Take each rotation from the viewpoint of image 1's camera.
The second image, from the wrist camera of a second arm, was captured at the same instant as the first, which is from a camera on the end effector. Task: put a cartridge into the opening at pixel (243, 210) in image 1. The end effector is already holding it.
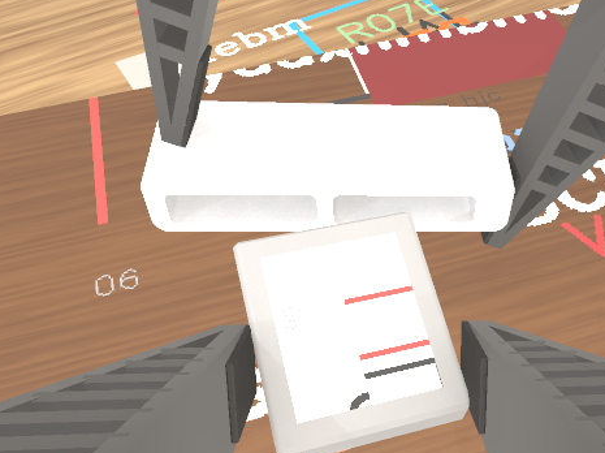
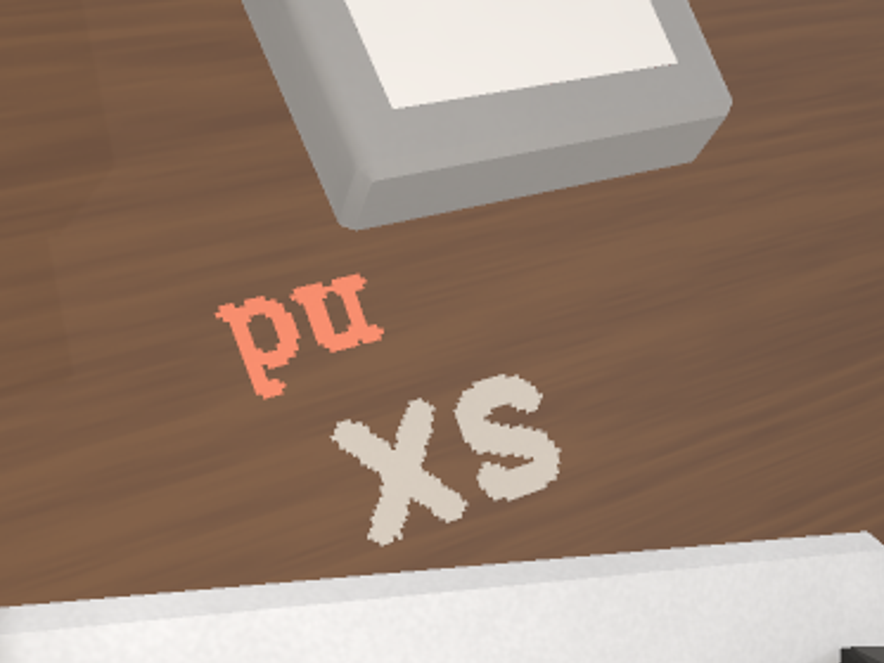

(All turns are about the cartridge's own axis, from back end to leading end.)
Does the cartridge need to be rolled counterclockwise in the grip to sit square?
Yes
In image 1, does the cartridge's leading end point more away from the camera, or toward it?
Away
